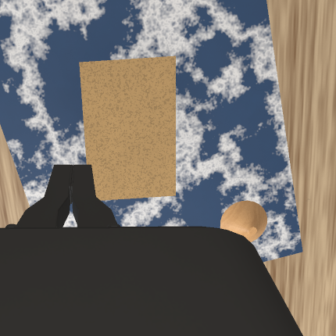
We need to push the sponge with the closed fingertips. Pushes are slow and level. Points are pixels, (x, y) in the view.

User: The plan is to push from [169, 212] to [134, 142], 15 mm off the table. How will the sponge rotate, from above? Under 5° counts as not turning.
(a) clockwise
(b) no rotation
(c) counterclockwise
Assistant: b
